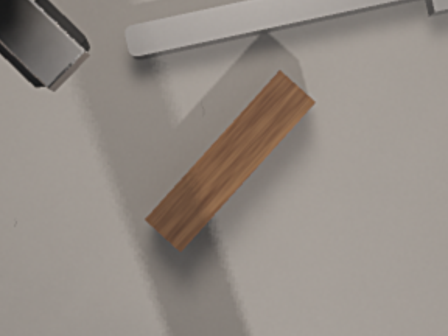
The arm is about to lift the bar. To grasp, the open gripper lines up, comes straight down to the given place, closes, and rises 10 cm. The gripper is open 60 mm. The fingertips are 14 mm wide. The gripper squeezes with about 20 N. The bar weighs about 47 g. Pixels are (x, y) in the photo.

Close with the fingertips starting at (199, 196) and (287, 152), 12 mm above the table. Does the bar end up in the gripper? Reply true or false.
false
